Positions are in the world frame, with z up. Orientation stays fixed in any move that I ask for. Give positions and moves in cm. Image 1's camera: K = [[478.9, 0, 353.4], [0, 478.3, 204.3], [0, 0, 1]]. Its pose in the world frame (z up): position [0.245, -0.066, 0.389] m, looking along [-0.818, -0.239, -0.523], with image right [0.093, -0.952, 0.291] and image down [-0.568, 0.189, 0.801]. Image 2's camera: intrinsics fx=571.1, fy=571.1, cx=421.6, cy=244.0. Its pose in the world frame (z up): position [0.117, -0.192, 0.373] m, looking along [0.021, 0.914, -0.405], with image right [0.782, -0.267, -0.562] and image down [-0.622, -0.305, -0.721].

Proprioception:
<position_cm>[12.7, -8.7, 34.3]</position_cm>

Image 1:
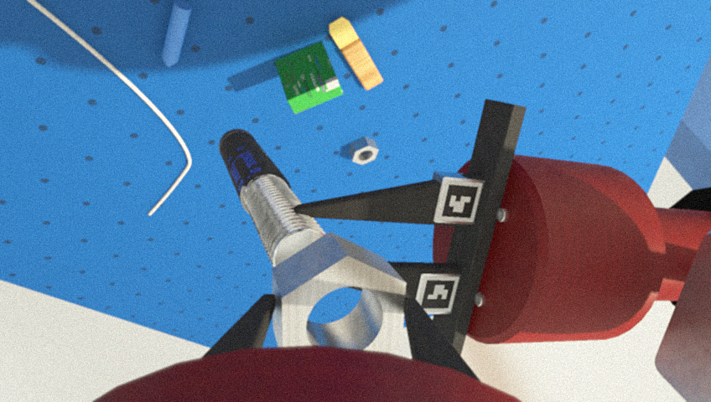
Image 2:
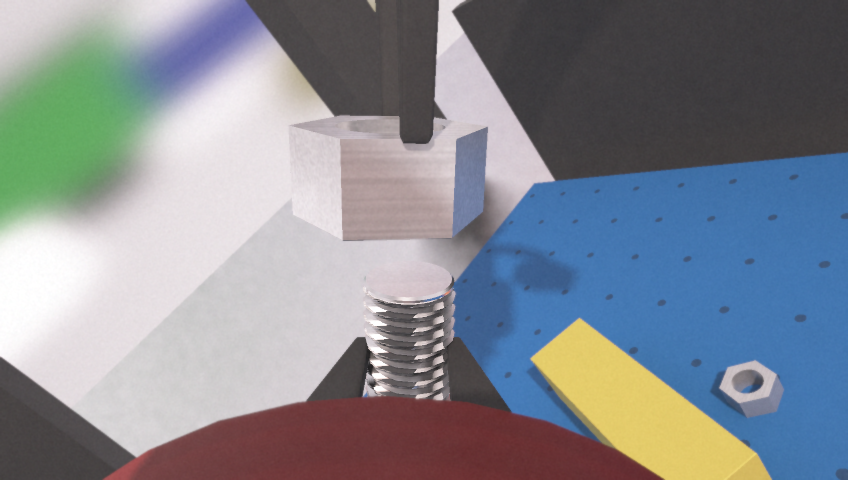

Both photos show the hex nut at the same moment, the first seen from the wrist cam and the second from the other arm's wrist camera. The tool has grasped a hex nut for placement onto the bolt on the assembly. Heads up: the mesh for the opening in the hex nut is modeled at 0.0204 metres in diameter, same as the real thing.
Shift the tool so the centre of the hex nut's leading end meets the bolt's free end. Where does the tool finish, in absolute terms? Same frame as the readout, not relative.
[12.2, -8.4, 32.8]
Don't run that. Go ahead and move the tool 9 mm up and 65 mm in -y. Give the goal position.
[12.7, -15.2, 35.2]
